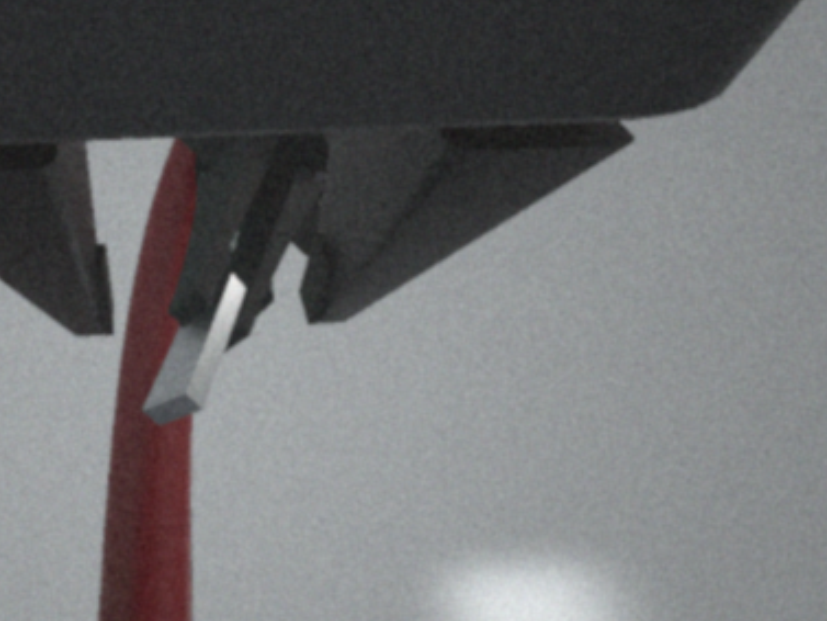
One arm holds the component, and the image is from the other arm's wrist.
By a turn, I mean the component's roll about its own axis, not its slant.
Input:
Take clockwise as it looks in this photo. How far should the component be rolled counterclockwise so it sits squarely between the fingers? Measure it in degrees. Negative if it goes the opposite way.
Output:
9
